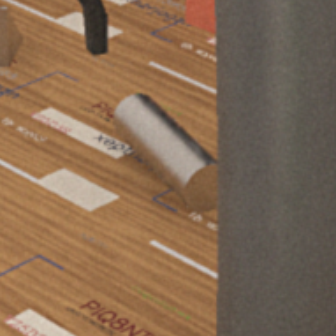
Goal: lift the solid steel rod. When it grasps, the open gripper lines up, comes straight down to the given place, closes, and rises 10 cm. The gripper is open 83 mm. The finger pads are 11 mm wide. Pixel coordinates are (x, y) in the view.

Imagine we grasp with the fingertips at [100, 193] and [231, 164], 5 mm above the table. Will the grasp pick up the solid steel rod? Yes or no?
Yes
